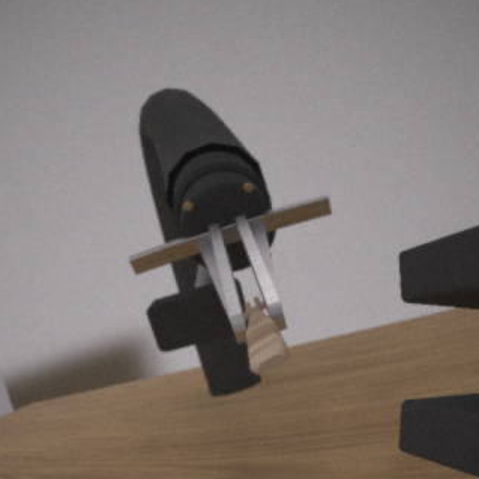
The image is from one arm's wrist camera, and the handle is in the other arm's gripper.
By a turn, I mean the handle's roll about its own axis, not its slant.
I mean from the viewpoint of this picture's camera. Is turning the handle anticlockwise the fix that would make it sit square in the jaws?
No

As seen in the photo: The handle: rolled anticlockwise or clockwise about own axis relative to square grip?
Anticlockwise
